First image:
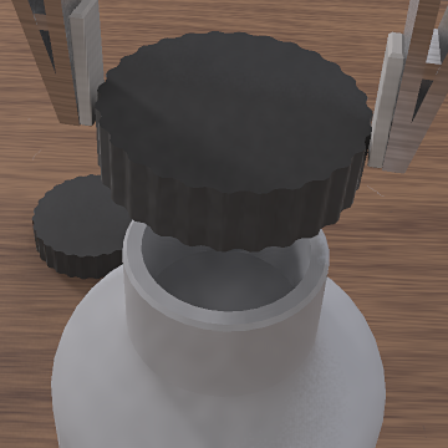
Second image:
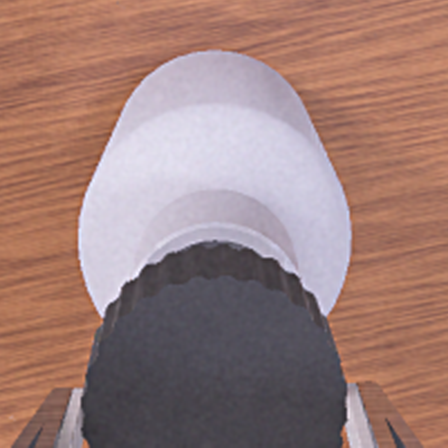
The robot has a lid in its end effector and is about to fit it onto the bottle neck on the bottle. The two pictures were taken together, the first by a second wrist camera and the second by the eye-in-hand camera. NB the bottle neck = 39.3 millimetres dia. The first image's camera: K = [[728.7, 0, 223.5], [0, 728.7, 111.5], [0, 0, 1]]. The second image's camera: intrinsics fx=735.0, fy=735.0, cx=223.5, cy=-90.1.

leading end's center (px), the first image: x=230, y=155
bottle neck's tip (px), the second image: x=215, y=315
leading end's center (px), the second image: x=213, y=366
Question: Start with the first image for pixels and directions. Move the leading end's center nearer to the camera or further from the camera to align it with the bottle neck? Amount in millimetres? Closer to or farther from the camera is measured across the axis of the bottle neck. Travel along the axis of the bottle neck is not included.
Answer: nearer, 2 mm
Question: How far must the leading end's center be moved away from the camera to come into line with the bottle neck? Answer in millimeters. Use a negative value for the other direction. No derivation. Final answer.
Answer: -2
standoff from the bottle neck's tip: 20 mm
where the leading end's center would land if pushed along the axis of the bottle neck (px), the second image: x=213, y=307
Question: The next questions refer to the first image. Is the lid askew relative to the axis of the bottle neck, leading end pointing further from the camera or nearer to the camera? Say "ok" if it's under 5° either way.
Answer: ok
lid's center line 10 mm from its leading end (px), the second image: x=215, y=402
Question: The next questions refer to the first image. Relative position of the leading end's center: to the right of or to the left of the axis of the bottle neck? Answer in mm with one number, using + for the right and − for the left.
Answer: 0
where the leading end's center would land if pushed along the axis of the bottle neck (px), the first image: x=225, y=237
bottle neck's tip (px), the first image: x=226, y=243
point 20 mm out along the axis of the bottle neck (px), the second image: x=216, y=374
